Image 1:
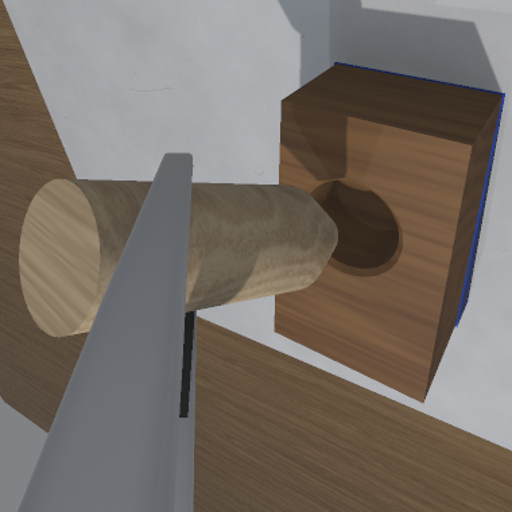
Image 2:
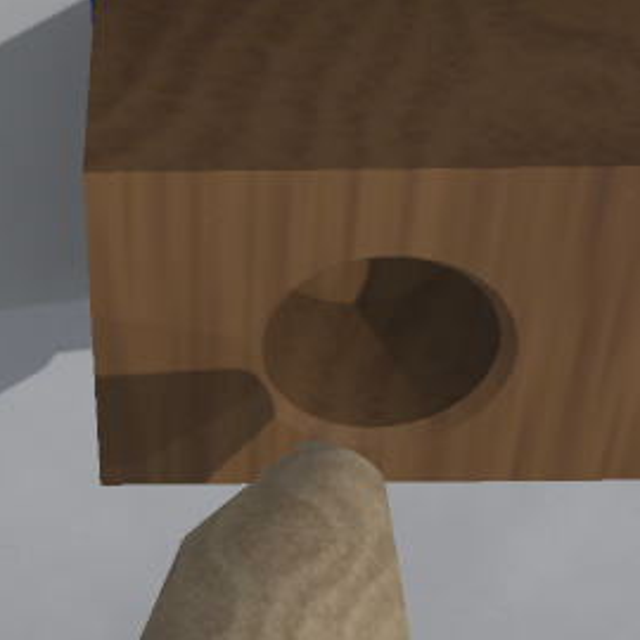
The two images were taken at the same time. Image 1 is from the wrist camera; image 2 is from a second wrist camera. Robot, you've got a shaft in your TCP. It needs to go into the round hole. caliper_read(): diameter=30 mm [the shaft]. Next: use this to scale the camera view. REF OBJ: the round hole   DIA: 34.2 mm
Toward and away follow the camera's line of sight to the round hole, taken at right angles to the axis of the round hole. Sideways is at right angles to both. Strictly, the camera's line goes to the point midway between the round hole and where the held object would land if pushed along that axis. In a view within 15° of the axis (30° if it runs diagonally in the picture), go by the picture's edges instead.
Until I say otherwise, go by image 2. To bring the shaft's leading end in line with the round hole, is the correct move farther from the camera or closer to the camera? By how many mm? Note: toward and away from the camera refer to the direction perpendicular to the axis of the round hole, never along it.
0 mm

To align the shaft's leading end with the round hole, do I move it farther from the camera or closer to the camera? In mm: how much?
0 mm

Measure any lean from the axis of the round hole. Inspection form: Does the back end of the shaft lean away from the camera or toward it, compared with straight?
The back end leans 9° away from the camera.

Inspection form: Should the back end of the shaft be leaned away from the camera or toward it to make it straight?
The back end should be leaned 9° toward the camera.

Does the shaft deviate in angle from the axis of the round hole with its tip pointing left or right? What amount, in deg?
26° right

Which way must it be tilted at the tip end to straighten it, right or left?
left

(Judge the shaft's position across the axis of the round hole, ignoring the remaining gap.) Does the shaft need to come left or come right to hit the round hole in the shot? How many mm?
Right, 8 mm

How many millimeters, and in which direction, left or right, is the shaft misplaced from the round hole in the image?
8 mm, left

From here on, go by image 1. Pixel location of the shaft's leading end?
(320, 234)

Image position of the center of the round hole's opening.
(347, 228)

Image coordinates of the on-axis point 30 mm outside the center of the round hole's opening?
(307, 277)

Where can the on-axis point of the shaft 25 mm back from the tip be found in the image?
(270, 238)

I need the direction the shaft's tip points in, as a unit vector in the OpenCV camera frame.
[0.69, 0.11, 0.72]

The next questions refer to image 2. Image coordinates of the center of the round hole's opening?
(382, 356)

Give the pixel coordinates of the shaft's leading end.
(338, 469)

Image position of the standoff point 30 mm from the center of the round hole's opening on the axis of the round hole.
(414, 532)

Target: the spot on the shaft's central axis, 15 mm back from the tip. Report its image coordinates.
(300, 572)

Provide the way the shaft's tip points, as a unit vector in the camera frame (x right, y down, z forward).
[0.40, -0.69, 0.61]

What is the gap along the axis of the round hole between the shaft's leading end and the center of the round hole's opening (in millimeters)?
19

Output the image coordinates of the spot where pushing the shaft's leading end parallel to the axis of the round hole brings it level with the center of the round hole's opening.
(324, 365)

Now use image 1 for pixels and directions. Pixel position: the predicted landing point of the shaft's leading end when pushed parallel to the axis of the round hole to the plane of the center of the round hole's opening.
(344, 206)

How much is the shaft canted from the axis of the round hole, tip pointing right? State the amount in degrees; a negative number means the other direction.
22
